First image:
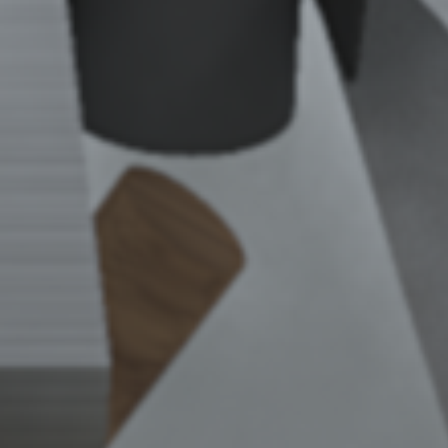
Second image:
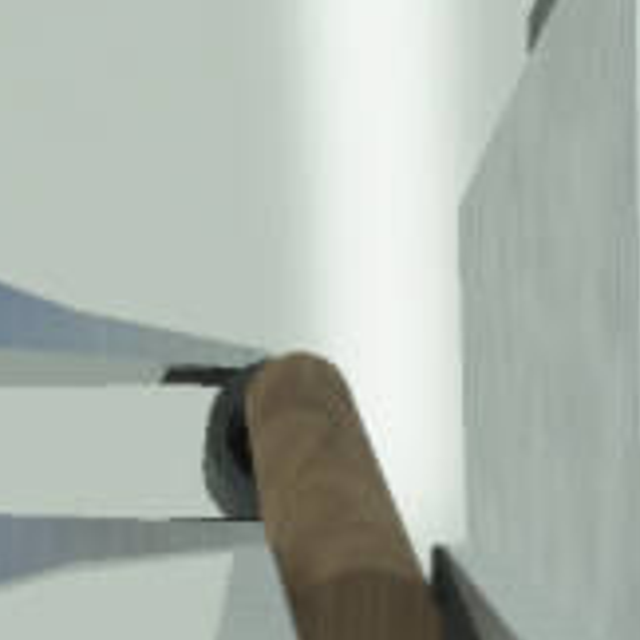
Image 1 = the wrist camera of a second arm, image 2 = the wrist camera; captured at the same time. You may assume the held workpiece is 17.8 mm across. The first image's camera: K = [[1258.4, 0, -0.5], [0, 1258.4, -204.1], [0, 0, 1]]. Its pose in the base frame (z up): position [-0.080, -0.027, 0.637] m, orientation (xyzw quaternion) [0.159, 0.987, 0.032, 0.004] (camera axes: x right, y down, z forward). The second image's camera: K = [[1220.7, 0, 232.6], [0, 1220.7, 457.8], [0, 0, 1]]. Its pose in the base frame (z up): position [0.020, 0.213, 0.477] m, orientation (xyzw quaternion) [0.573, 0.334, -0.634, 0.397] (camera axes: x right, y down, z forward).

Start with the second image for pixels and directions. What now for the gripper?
Swing the held workpiece's rear end 32.2° up in the image, pivoting on its tip. Shift the held workpiece 1.1 mm left and 1.9 mm down in the image. Then push it straight in.
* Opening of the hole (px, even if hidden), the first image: x=173, y=96
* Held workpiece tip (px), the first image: x=183, y=217
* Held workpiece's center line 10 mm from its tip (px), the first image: x=137, y=279
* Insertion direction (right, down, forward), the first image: [0.00, -0.97, -0.23]
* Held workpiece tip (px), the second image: x=298, y=402
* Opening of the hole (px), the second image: x=283, y=432
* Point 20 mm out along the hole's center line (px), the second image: x=294, y=409
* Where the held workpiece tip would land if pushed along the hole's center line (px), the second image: x=289, y=421
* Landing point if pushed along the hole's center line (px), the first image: x=188, y=92

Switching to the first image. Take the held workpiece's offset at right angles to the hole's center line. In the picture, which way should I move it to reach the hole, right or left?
left

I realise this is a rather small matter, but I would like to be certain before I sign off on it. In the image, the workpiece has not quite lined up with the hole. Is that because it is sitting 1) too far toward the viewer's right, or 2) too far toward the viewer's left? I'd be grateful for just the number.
1
